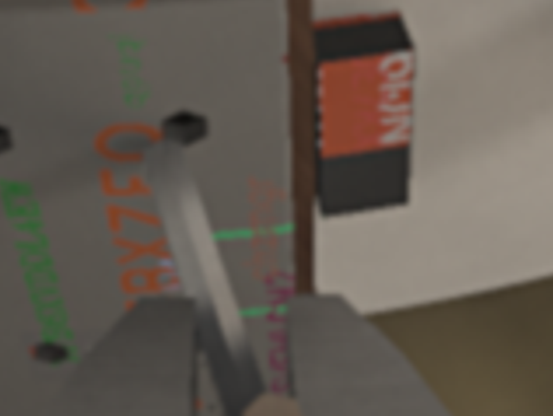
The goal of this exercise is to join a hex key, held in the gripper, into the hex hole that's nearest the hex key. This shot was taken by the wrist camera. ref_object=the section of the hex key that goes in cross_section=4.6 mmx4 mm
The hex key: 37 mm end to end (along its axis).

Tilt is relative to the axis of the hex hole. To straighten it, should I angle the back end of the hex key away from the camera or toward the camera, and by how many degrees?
Toward the camera, 12 degrees

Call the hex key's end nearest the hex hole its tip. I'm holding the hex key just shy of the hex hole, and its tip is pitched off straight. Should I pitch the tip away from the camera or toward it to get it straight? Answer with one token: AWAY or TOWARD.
AWAY

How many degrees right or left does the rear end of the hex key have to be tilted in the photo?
10° left.

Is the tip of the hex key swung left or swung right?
It's swung left.

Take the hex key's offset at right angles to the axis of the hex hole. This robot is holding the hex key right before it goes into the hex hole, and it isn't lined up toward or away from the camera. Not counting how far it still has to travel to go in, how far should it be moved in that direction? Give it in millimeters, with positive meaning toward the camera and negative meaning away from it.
+2 mm

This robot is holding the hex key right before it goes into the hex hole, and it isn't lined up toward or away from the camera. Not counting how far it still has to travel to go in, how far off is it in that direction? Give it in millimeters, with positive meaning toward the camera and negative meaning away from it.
-2 mm

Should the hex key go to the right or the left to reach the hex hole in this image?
The right

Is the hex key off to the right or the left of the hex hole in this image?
The left
